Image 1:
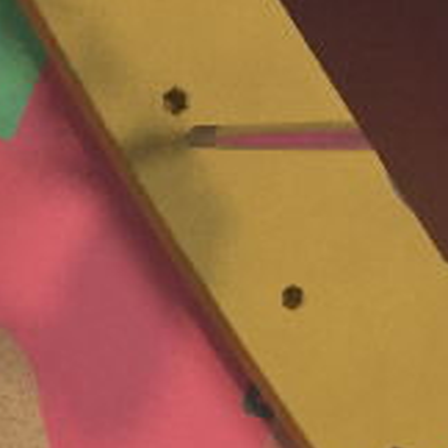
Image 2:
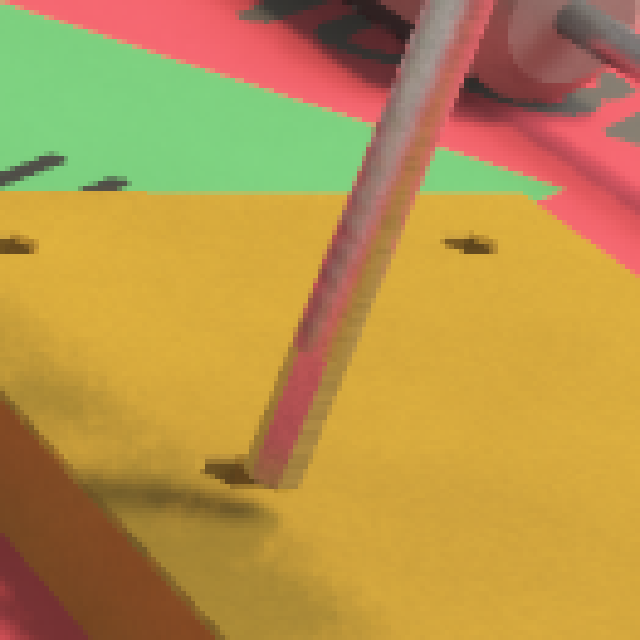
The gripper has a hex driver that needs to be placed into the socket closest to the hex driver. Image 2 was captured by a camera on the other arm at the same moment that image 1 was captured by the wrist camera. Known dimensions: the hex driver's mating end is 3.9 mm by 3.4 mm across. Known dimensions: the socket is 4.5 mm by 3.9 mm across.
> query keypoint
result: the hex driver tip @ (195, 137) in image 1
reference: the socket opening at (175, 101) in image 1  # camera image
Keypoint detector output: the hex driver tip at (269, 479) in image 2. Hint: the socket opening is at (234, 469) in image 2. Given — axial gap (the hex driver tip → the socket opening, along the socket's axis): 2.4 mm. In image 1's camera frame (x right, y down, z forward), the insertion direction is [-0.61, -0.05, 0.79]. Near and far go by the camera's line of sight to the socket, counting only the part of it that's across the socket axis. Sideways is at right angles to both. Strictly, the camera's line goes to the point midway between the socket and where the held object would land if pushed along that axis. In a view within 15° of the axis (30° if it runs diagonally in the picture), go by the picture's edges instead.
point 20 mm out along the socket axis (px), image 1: (225, 99)
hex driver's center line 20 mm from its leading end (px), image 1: (261, 136)
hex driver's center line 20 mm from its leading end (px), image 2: (375, 212)
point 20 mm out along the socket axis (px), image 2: (300, 203)
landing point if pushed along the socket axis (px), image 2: (261, 511)
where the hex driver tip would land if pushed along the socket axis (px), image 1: (189, 137)
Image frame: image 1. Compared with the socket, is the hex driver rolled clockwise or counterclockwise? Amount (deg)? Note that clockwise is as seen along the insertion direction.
15.1° counterclockwise
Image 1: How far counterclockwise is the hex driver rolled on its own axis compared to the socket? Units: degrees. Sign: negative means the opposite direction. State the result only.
15.1
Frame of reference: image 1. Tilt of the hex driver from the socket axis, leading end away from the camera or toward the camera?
toward
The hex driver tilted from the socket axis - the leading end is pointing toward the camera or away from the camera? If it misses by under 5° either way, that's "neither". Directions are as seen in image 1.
toward
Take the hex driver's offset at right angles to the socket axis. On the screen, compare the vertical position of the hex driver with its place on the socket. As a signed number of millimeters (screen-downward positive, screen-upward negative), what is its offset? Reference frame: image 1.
+6 mm
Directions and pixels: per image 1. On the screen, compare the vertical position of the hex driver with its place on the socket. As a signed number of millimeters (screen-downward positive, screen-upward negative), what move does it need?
-6 mm
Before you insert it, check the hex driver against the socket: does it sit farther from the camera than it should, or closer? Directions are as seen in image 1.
Farther
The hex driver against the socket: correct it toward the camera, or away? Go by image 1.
toward the camera
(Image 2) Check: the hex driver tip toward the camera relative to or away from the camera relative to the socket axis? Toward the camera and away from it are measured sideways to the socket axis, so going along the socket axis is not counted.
toward
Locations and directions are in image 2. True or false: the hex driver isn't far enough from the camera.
True
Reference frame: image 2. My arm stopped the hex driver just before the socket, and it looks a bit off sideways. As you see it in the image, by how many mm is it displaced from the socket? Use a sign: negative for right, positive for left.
-2 mm
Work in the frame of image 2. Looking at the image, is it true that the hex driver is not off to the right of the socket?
No
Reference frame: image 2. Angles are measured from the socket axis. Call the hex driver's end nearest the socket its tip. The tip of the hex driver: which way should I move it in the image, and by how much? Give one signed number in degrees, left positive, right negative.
-6.4°
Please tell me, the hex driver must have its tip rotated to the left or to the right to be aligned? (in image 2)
To the right.
